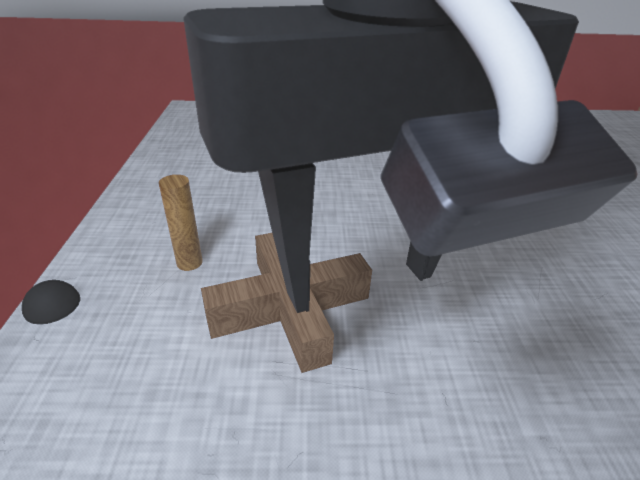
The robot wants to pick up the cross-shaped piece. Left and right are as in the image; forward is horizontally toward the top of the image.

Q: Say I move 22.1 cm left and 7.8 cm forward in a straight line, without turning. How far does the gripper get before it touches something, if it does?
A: All the way
